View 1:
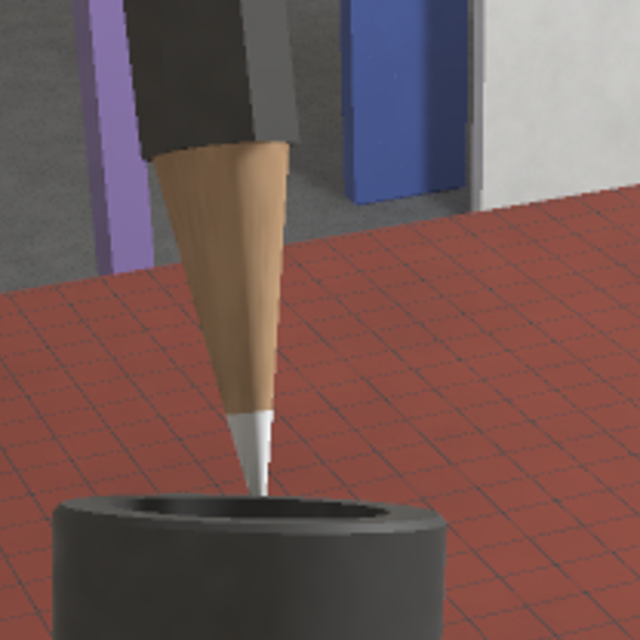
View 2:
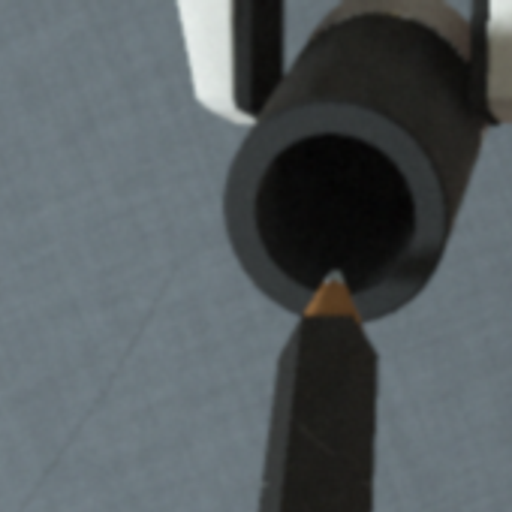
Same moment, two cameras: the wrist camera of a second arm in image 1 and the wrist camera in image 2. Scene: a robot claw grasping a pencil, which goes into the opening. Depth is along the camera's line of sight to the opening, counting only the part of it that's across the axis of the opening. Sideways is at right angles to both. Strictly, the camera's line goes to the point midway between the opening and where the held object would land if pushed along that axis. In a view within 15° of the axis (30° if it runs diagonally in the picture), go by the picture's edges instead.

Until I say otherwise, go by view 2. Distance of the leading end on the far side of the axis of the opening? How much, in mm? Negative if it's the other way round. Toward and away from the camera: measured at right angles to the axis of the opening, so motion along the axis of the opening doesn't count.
5

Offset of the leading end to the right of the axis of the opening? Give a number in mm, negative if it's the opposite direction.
2

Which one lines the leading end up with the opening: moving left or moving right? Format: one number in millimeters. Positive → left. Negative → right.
2
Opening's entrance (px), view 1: (250, 507)
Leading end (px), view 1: (258, 496)
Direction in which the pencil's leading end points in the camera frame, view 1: [0.10, 0.97, 0.22]
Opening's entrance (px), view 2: (334, 216)
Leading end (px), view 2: (335, 275)
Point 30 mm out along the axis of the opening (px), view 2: (266, 357)
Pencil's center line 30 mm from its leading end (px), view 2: (322, 426)
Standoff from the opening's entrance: 0 mm
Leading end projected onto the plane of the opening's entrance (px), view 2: (335, 274)
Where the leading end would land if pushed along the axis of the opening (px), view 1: (258, 500)

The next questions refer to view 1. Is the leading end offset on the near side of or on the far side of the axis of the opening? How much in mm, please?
Far side, 5 mm

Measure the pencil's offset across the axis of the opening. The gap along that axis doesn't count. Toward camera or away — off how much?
5 mm away from the camera.

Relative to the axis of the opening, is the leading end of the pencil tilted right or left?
Right

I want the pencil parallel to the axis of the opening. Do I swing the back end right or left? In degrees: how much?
Right, 8 degrees
